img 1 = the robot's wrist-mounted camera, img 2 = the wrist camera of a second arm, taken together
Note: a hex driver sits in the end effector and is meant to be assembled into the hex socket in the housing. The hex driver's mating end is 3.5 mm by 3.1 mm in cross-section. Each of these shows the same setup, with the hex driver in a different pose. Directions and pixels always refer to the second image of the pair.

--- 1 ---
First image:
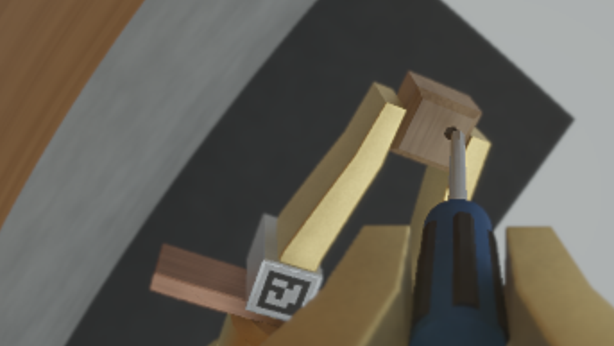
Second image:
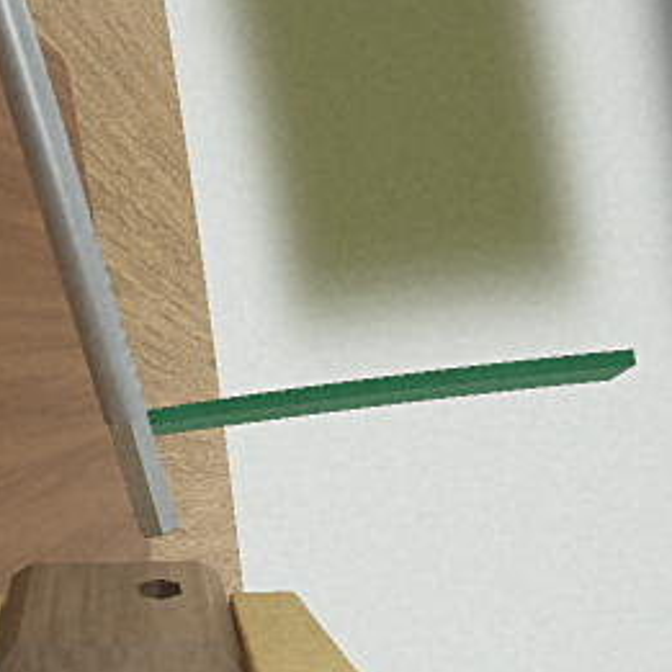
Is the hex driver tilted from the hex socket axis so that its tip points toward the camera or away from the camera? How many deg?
0°

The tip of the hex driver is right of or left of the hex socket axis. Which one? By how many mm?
0 mm

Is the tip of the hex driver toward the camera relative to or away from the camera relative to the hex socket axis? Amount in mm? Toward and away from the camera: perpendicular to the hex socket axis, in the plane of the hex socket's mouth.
away, 1 mm

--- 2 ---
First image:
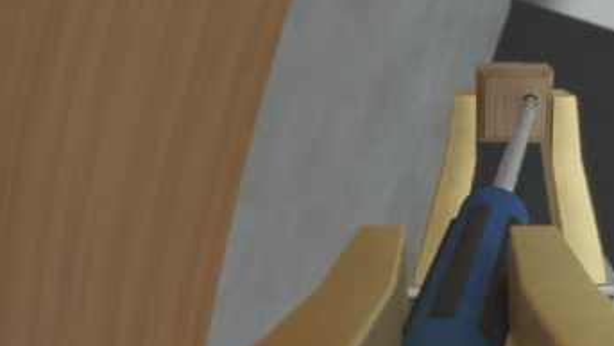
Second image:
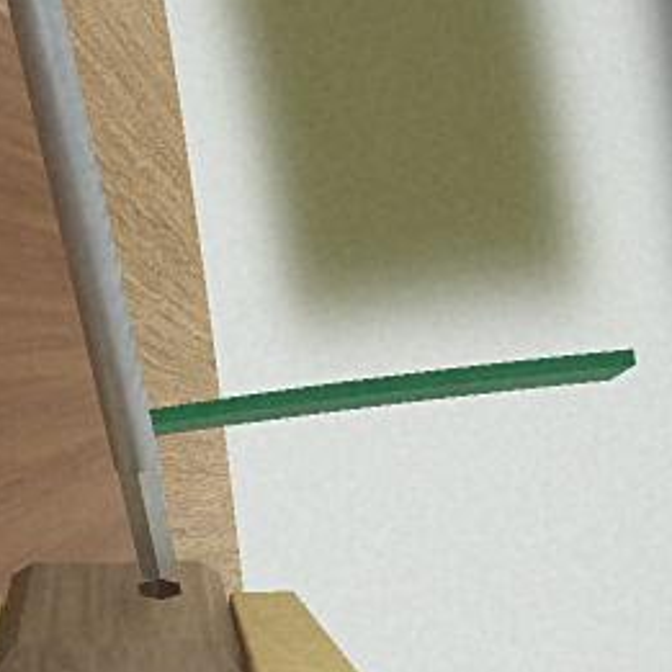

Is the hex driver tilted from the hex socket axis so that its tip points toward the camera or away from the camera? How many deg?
away, 8°

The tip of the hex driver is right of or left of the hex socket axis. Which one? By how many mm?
0 mm

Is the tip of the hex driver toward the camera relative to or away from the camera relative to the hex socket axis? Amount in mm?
0 mm

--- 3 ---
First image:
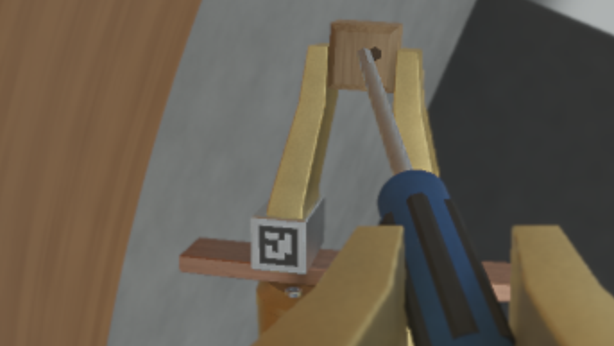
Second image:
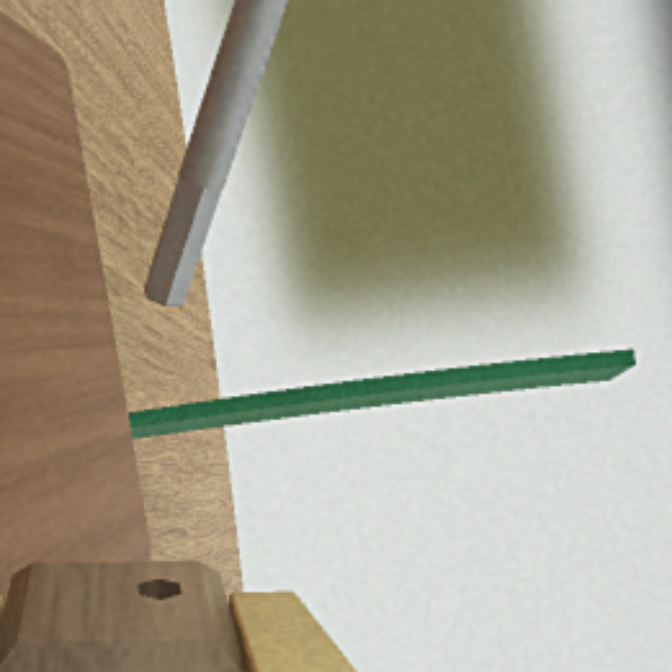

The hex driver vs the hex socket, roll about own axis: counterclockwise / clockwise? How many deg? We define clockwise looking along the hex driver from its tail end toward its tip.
counterclockwise, 5°

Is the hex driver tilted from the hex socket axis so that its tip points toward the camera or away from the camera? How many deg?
away, 13°

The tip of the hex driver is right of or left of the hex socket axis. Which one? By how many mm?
0 mm

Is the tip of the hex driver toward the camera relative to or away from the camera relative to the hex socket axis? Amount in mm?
away, 3 mm

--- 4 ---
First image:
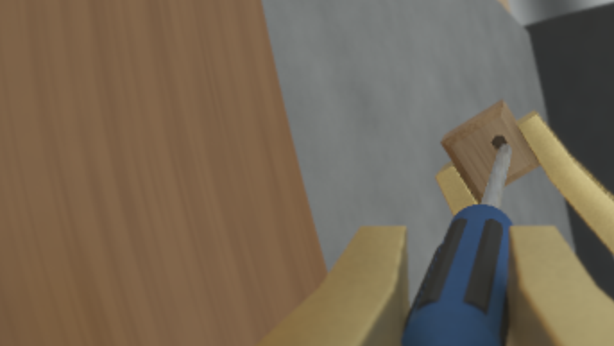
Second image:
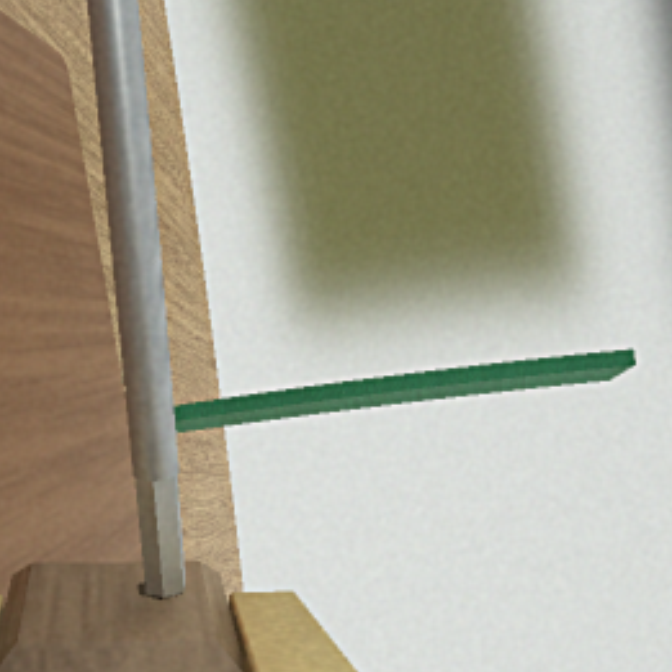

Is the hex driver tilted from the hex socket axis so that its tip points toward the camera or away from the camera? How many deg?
away, 1°

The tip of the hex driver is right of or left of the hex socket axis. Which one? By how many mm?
right, 1 mm

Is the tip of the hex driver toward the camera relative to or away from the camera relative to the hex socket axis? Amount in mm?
toward, 2 mm

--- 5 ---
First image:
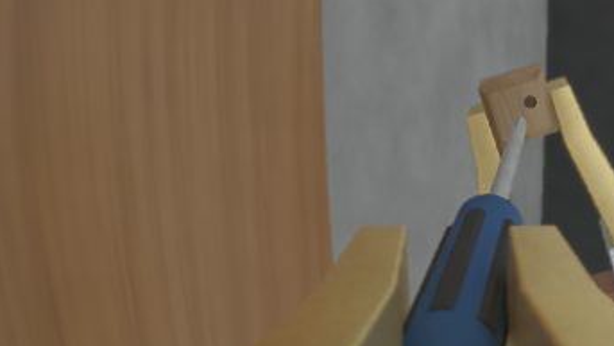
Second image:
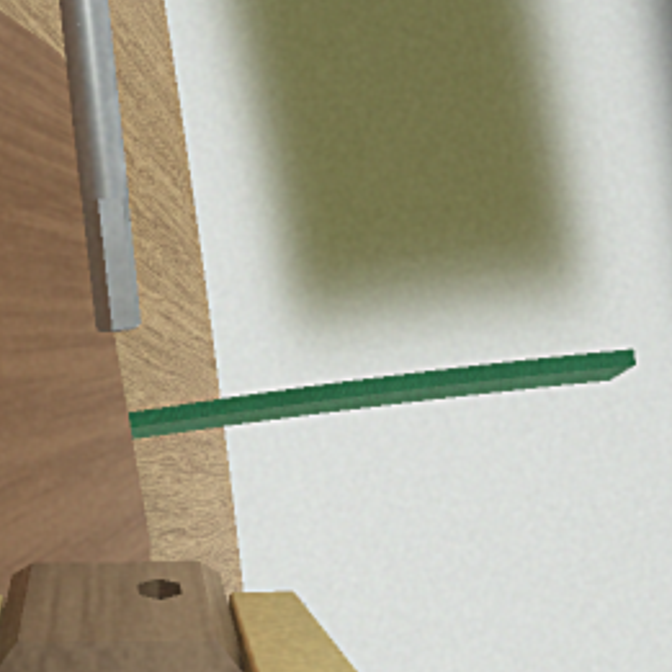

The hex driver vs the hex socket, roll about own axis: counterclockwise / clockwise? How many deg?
clockwise, 15°

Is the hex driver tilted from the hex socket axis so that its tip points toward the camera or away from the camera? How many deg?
0°

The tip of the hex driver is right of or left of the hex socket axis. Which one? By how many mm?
left, 3 mm

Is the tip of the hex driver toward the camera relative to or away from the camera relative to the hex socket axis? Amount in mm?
0 mm

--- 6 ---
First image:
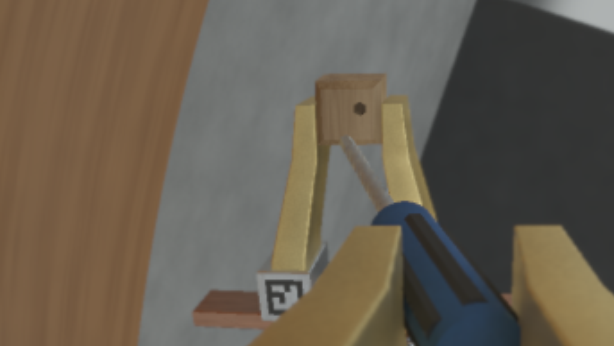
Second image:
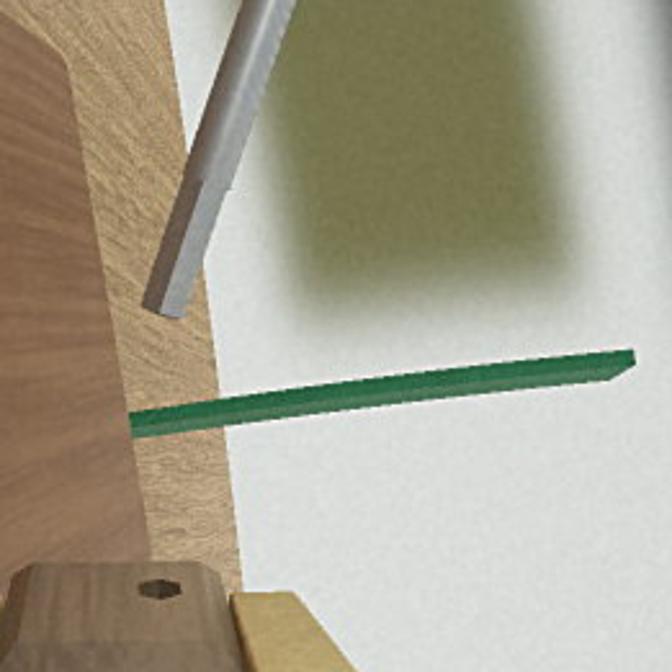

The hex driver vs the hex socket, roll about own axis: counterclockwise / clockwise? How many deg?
clockwise, 11°

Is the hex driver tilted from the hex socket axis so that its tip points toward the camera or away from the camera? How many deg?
toward, 1°

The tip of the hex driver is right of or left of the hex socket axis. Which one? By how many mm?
0 mm

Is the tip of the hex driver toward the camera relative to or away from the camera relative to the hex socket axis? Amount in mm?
toward, 3 mm
